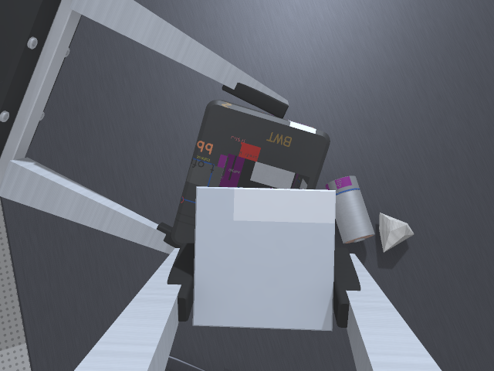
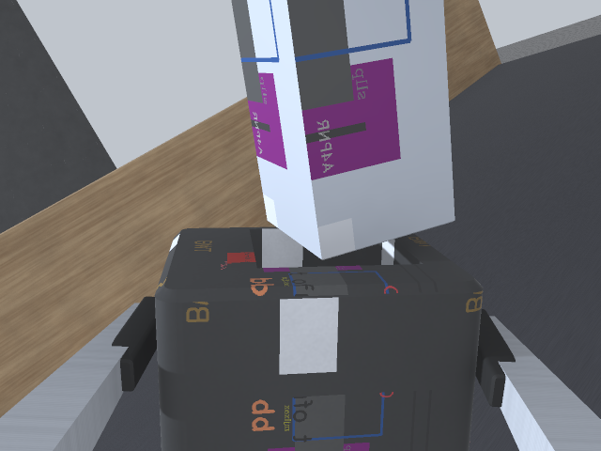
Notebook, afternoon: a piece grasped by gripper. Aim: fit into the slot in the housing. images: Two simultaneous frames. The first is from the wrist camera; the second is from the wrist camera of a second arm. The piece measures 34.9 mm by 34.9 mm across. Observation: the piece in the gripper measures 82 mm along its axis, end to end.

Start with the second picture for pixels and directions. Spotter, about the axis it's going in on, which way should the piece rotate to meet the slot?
Clockwise

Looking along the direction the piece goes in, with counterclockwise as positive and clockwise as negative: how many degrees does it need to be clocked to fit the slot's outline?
-15°

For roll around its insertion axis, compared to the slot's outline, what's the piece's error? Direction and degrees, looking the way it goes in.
Counterclockwise 15°

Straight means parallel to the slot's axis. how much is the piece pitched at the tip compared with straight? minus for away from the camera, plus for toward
-7°

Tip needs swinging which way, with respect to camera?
Toward the camera.

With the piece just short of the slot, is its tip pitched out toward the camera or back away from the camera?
Back away from the camera

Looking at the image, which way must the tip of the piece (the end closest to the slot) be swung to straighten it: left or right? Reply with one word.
left

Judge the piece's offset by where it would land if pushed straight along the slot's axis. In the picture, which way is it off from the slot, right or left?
right

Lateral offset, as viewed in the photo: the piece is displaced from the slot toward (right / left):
Right

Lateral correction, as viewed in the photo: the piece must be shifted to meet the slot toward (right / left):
Left

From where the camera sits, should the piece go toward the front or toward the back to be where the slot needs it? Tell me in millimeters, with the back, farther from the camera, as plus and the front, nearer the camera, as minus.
-7 mm
